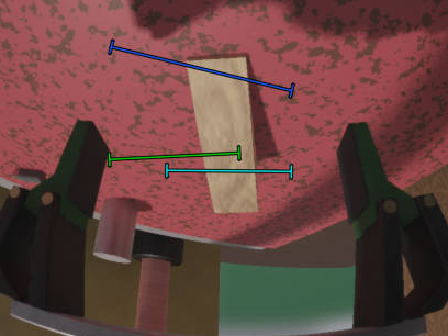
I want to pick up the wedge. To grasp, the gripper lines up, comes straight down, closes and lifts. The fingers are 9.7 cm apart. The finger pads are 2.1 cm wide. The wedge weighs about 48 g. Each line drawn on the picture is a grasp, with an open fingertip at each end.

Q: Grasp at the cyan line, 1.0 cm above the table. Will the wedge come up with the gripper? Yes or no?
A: Yes
